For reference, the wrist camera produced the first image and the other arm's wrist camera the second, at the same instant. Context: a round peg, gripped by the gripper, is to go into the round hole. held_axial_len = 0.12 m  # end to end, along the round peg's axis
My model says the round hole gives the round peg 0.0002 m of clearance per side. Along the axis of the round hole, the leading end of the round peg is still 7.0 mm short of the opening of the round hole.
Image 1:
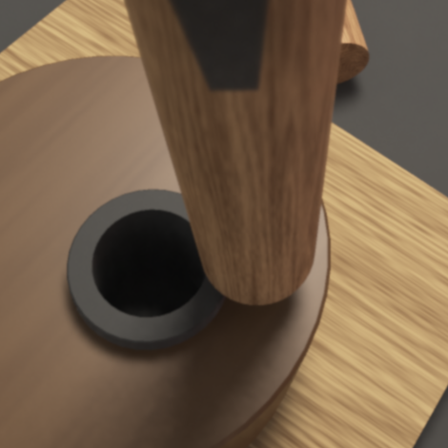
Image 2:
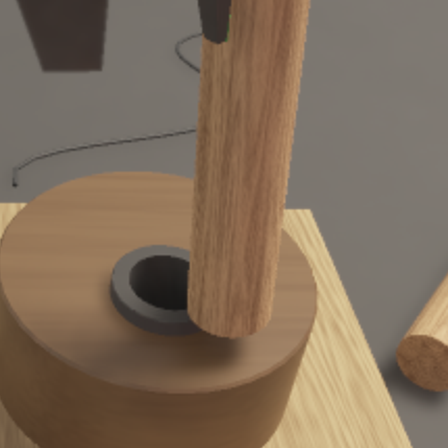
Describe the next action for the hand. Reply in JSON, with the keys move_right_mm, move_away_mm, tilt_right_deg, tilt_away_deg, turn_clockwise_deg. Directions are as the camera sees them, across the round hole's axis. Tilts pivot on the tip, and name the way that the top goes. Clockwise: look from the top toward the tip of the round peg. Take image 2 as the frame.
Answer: {"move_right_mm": -21.5, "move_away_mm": 13.7, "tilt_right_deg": 7, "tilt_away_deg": -1, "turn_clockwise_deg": 0}
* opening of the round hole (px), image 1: (150, 261)
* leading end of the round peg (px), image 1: (257, 248)
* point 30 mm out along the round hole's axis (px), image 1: (144, 207)
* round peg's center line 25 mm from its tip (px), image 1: (254, 208)
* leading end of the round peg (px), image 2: (229, 308)
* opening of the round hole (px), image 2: (168, 281)
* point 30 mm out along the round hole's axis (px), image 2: (182, 213)
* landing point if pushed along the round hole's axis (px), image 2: (225, 323)
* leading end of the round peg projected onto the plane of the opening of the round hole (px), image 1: (255, 259)
